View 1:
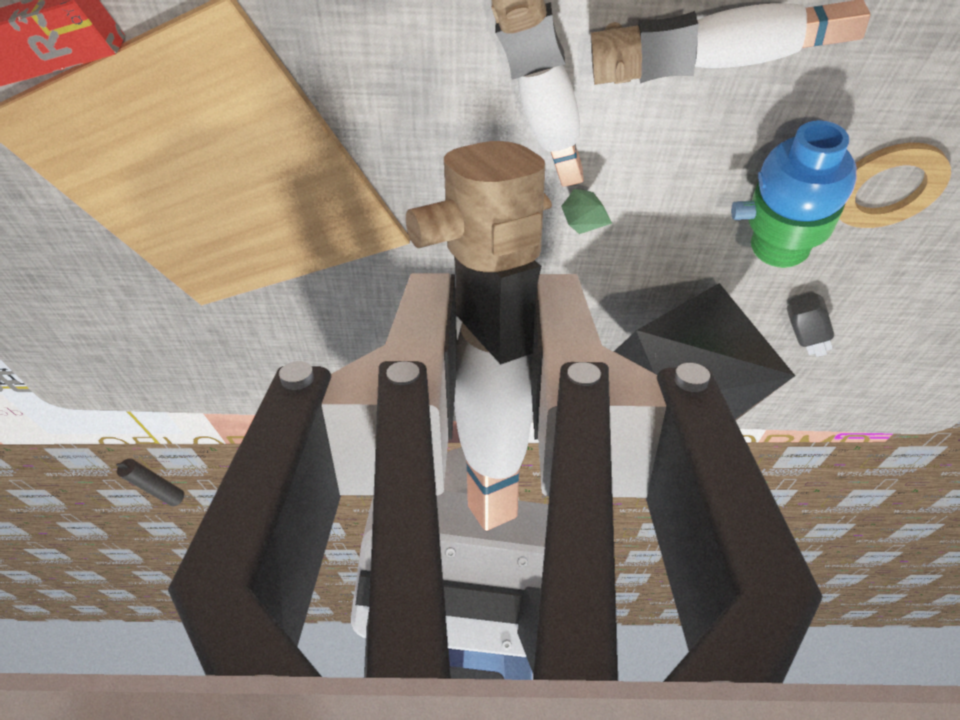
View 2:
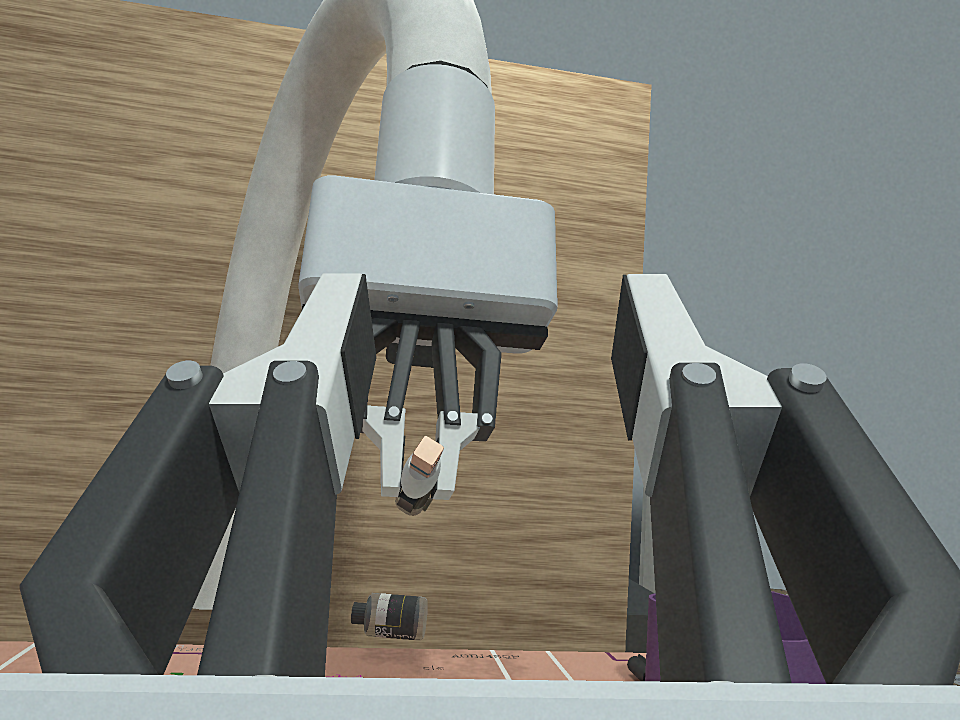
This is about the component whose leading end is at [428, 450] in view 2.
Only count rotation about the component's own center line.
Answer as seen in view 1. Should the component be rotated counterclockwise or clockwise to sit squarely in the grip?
Clockwise
